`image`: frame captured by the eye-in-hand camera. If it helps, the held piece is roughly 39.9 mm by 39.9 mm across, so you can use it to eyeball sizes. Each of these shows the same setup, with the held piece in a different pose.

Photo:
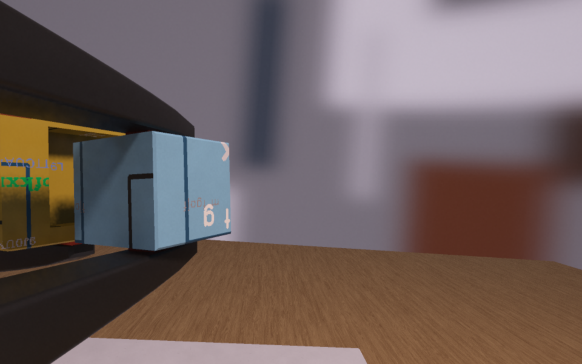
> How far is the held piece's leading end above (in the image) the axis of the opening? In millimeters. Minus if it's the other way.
-6.8

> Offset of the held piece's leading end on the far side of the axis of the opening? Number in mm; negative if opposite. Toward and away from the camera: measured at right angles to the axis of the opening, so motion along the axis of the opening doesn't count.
0.8

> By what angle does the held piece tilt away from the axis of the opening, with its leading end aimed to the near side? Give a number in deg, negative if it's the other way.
0

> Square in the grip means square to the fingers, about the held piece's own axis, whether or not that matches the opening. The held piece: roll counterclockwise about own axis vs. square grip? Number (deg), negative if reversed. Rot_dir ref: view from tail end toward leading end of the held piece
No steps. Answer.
0

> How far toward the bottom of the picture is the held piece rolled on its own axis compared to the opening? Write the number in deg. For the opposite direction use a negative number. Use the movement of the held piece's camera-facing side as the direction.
0
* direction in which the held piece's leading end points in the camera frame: [-0.88, 0.03, 0.47]
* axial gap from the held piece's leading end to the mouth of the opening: 13.2 mm

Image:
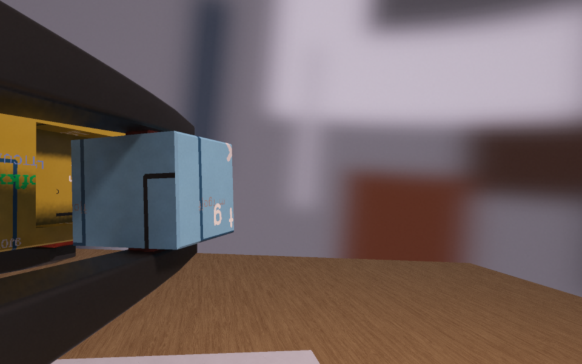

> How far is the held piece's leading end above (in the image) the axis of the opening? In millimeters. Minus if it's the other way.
-7.0

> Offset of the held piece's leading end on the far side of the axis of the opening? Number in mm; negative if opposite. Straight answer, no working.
-0.9

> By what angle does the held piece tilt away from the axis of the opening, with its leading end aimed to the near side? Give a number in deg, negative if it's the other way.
0

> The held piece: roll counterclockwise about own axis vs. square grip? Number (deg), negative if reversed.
0

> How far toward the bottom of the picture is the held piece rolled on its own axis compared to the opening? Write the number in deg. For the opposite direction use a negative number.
1
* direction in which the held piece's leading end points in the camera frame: [-0.95, 0.03, 0.31]
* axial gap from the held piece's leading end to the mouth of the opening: 17.6 mm

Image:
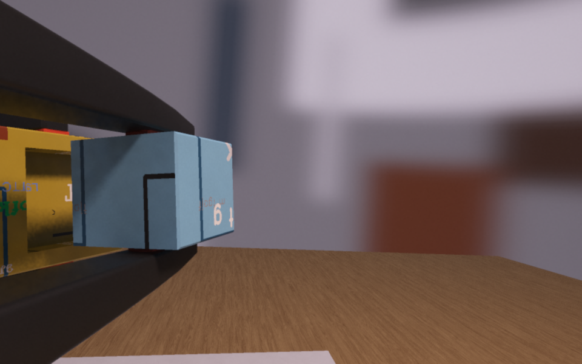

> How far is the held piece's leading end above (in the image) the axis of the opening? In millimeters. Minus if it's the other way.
2.2

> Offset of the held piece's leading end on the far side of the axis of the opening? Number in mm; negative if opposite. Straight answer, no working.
1.4

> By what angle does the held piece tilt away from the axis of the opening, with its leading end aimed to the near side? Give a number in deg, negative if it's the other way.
4

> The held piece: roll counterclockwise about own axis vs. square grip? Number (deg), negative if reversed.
0

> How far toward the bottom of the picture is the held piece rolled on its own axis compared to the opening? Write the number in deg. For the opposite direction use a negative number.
0
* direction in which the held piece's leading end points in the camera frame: [-0.95, 0.03, 0.31]
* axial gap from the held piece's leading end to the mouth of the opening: 20.6 mm

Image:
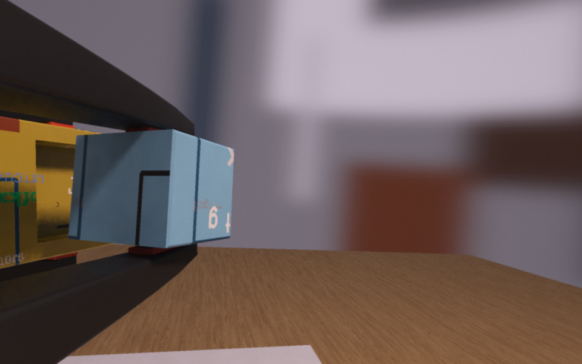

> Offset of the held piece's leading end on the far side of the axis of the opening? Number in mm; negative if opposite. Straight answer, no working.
-2.2

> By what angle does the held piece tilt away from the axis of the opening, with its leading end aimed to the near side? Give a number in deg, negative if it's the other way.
-3

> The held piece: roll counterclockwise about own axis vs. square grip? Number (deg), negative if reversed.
-4

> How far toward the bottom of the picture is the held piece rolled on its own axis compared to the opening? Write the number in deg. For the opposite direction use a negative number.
-4
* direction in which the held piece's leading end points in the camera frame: [-0.93, -0.01, 0.36]
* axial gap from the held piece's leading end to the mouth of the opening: 21.1 mm

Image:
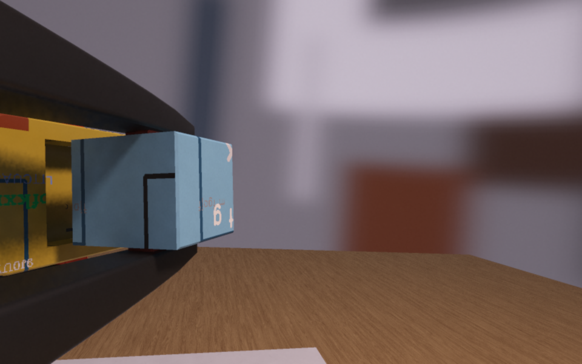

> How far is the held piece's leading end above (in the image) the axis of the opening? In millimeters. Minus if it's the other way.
0.0

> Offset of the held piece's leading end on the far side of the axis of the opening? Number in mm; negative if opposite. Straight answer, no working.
0.0

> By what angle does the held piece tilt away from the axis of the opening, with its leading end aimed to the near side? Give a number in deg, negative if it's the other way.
0

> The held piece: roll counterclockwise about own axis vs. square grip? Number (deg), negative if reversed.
0

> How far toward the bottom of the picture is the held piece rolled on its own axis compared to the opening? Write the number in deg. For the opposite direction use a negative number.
0
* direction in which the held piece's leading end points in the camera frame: [-0.95, 0.02, 0.31]
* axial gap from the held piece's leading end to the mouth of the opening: 11.3 mm

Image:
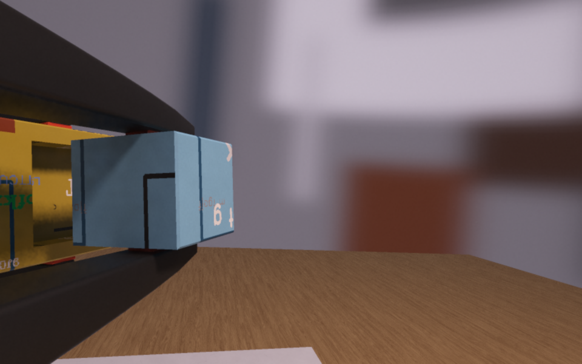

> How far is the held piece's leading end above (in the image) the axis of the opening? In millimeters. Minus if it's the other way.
0.0

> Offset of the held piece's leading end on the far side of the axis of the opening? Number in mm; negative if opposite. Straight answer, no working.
0.0

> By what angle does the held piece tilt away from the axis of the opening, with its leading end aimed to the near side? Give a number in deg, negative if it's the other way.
0

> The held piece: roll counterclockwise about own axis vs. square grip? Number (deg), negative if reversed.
0

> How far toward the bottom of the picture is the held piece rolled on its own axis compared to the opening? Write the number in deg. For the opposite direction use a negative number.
0
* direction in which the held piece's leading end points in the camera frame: [-0.95, 0.03, 0.31]
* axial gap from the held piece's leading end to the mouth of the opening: 18.7 mm

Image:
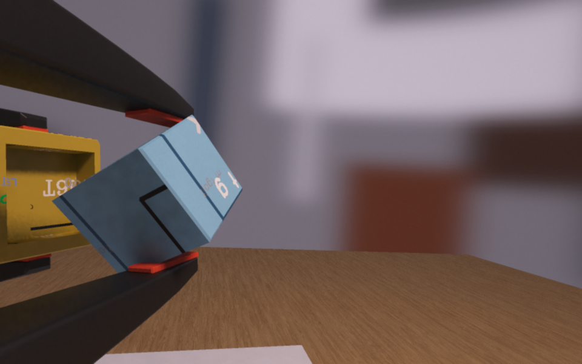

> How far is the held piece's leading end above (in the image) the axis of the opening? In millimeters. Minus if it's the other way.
-10.4

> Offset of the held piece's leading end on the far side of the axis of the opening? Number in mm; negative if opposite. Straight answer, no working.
1.3

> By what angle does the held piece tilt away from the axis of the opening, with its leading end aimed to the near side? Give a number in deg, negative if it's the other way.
-6

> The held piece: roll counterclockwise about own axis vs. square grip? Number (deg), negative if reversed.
29

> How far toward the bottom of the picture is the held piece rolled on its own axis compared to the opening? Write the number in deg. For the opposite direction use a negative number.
28
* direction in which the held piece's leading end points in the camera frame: [-0.85, 0.38, 0.36]
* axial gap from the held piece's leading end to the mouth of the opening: 36.6 mm
